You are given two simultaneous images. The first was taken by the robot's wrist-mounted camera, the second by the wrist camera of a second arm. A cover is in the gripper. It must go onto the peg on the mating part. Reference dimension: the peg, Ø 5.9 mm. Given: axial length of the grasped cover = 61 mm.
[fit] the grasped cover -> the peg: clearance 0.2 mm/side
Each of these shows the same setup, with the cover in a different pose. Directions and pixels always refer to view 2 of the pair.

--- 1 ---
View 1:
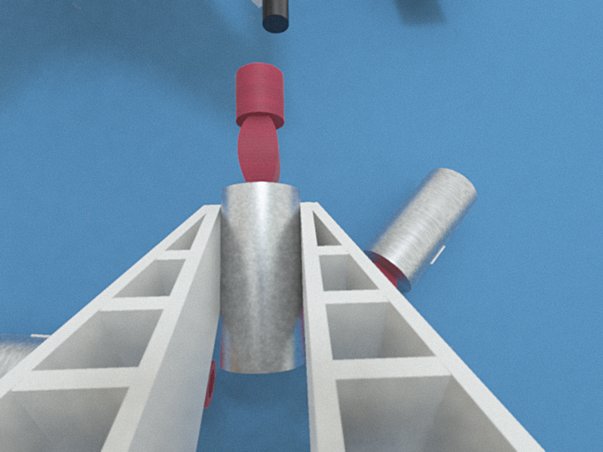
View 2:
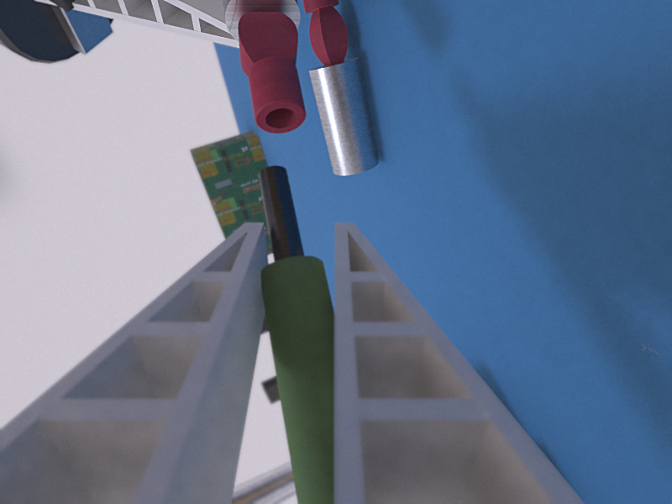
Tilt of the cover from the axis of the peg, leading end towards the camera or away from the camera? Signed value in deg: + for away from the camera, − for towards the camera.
0
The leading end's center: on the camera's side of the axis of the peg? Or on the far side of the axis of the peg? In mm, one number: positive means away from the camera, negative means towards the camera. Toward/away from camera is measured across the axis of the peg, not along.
-3.4
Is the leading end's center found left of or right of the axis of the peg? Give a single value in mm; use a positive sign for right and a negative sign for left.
+3.8
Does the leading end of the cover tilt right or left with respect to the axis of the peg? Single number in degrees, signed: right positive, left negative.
-2

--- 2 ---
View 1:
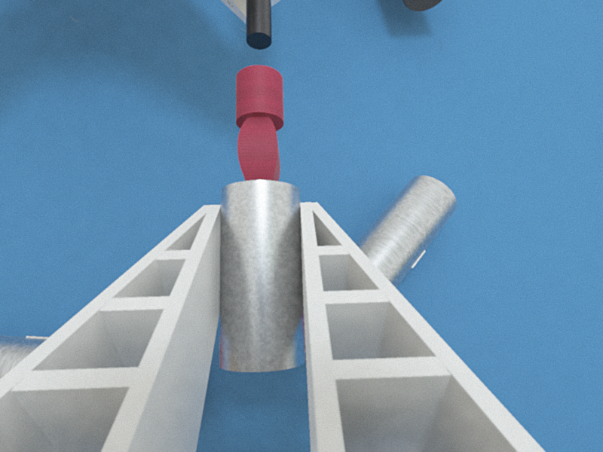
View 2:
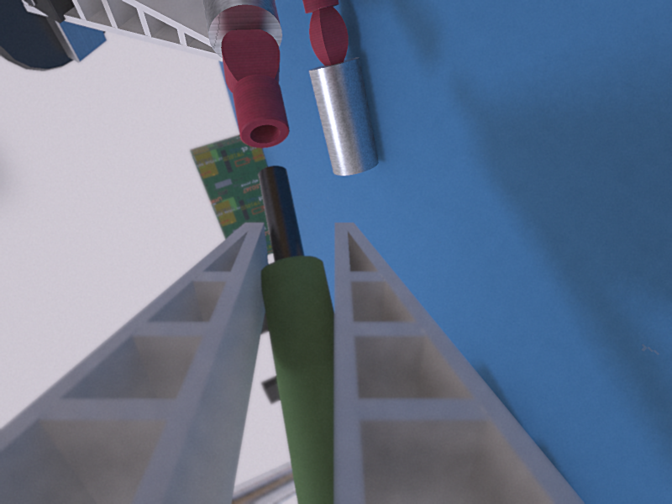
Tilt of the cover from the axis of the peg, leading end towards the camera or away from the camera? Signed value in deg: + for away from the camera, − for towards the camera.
0
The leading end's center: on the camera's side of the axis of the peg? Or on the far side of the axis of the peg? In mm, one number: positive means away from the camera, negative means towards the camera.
0.0
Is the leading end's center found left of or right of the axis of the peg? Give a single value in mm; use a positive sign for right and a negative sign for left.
0.0
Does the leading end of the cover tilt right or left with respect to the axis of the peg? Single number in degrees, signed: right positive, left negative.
0

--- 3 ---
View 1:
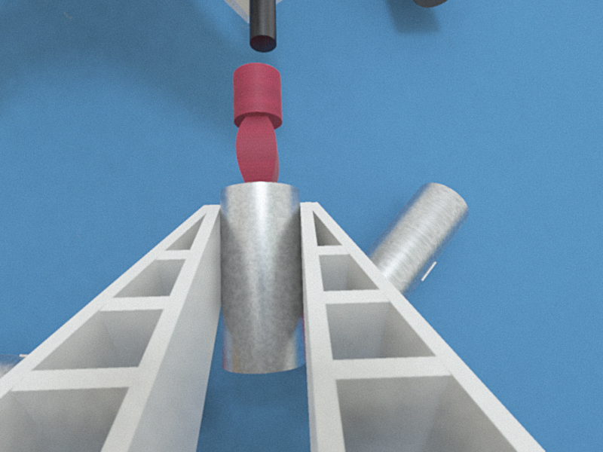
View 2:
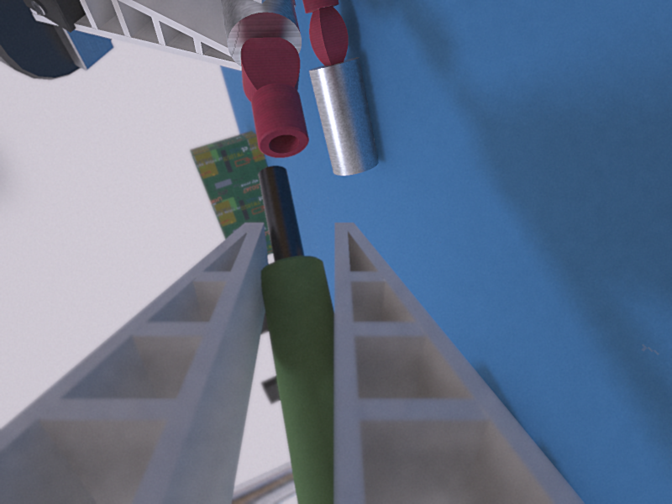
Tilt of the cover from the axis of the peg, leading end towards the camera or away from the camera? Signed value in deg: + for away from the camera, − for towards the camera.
-1
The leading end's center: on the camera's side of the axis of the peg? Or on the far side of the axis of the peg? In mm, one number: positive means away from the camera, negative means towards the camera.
-1.3
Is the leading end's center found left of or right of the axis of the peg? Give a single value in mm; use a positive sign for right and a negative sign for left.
+3.4
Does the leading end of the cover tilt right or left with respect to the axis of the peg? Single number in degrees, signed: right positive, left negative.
-1
